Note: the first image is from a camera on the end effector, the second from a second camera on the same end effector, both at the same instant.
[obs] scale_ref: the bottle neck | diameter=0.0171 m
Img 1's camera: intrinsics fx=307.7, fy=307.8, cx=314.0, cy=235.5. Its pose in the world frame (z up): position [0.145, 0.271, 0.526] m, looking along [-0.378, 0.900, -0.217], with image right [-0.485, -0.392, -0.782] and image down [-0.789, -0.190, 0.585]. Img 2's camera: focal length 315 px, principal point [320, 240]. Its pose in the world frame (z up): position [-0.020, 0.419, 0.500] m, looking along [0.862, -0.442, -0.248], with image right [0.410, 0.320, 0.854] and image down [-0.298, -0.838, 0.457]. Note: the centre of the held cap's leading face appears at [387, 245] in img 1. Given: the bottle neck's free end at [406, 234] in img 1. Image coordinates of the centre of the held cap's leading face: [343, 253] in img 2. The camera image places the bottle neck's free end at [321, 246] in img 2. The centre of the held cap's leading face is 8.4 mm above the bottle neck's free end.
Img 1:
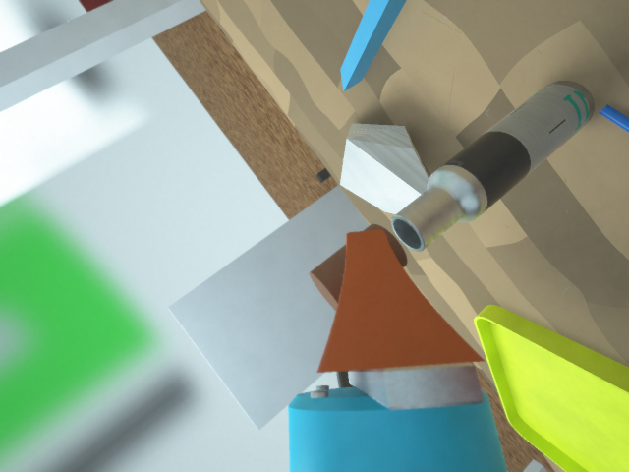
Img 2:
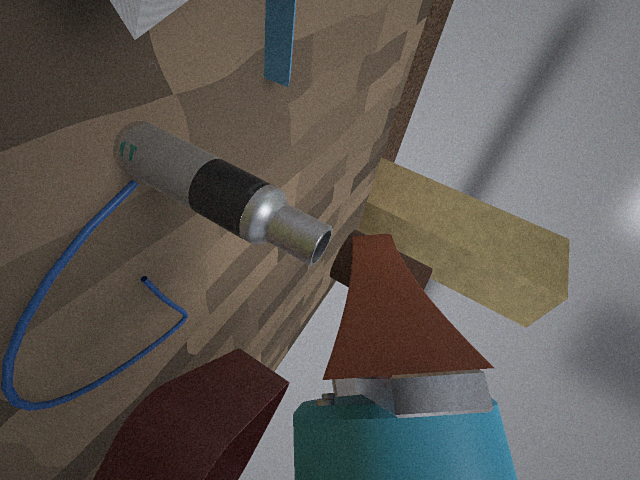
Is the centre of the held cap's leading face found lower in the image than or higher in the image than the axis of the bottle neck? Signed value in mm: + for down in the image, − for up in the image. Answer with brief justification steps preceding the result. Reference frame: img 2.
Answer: Leading end at [343, 253], bottle neck at [321, 246]
Gap along the axis ≈ 8.4 mm
Pushed straight on, it lands at [323, 243]
Its miss has a component of 4.1 px up in the image
Scale that way ≈ 2.62 px/mm
Offset = 4.1 / 2.62 = 1.6 mm
Answer: -1.6
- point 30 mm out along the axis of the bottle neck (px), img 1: [347, 282]
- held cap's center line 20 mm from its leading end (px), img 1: [348, 277]
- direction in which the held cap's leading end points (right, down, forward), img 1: [0.78, -0.58, 0.22]
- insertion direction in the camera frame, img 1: [0.78, -0.58, 0.22]
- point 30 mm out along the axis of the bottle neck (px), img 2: [393, 285]
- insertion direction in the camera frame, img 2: [-0.85, -0.46, 0.25]
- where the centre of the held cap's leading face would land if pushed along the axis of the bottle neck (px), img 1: [403, 232]
